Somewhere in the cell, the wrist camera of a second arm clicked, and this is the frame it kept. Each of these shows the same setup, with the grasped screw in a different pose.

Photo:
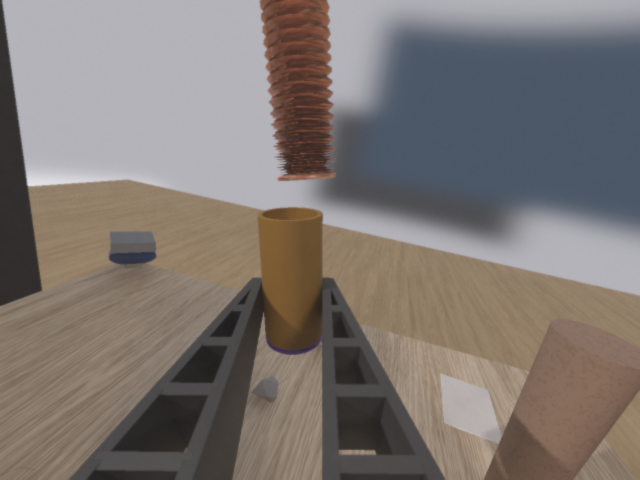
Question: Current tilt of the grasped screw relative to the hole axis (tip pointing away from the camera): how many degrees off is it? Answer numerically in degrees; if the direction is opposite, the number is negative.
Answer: -5
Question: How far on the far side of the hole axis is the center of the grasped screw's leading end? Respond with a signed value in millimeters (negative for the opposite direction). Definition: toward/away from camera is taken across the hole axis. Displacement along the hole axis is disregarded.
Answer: -7.5
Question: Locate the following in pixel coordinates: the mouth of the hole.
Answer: (290, 213)

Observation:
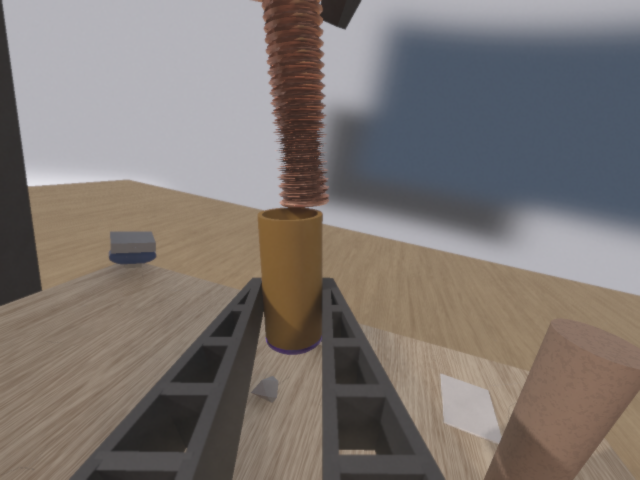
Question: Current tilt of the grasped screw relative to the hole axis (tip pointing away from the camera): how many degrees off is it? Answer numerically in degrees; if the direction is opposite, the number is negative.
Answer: -1
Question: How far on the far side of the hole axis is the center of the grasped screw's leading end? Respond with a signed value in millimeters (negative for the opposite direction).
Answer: 10.0
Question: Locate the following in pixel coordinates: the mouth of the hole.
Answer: (290, 213)

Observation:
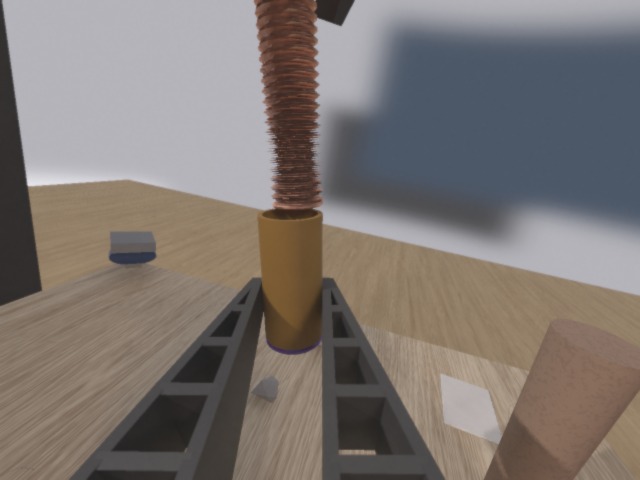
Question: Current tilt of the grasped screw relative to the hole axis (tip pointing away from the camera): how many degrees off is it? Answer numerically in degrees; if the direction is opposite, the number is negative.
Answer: -2
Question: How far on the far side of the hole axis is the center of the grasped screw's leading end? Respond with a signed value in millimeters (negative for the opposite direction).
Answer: 6.2
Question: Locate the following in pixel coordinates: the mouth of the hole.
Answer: (290, 213)

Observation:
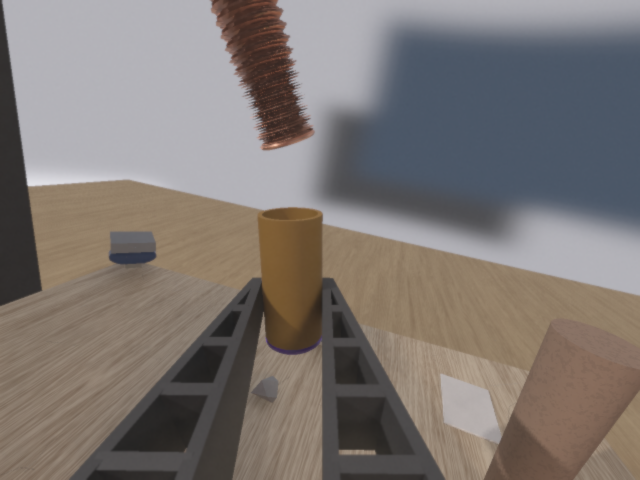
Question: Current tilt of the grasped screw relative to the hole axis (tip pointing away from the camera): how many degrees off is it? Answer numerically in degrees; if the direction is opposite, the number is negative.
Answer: 8
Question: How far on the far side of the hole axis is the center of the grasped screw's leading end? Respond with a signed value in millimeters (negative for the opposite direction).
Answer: 1.8
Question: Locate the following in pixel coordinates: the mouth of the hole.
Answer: (290, 213)

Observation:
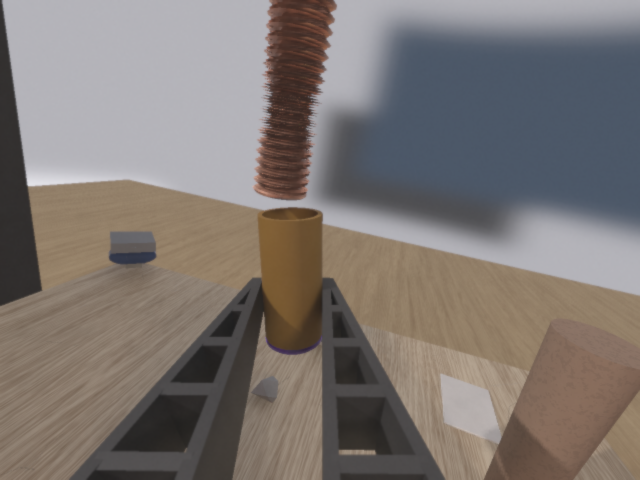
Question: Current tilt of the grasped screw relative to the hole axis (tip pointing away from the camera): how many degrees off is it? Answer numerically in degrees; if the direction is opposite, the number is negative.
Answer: 6
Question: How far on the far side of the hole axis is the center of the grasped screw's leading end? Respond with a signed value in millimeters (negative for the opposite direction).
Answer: 2.9
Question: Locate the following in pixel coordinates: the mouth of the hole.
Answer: (290, 213)

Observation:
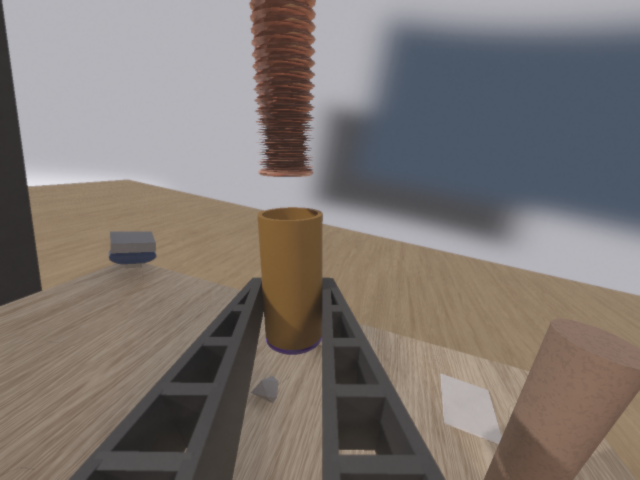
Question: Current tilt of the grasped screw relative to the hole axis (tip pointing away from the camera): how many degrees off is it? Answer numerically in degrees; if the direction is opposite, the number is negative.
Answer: 0
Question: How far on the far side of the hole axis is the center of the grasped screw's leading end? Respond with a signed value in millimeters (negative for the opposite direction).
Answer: 1.9
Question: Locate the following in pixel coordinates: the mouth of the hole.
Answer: (290, 213)

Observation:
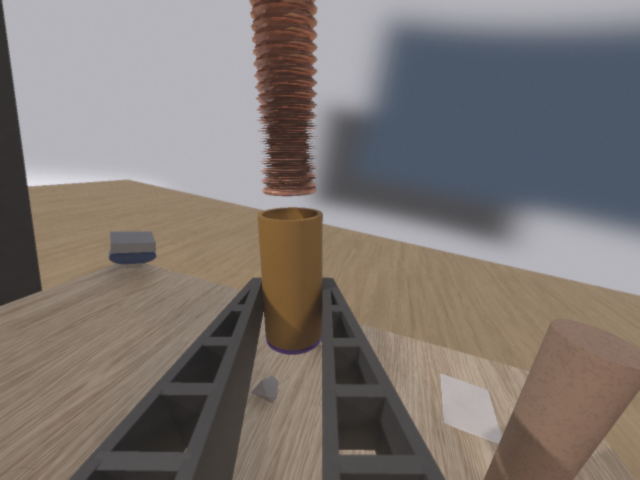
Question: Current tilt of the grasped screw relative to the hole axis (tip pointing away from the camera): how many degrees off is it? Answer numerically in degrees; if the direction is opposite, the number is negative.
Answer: 0
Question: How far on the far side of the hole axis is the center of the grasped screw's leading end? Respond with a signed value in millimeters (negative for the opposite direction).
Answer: 0.0
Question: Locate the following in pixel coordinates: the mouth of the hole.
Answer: (290, 213)

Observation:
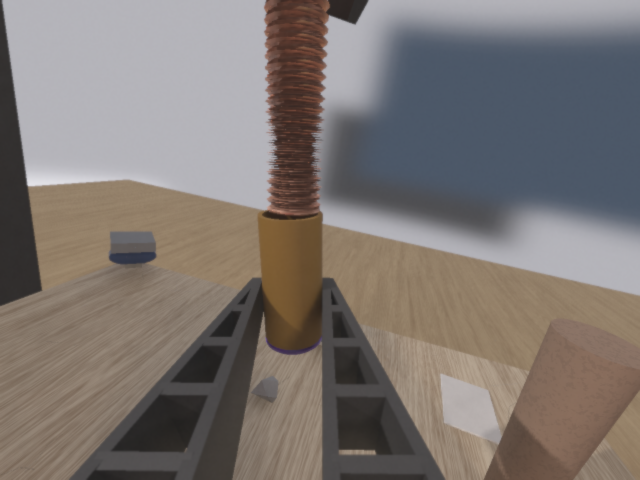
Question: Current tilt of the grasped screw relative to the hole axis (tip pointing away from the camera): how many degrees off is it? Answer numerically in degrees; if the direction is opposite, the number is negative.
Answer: -1
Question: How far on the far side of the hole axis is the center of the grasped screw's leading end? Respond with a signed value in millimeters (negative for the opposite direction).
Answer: 2.0
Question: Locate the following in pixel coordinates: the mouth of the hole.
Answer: (290, 213)
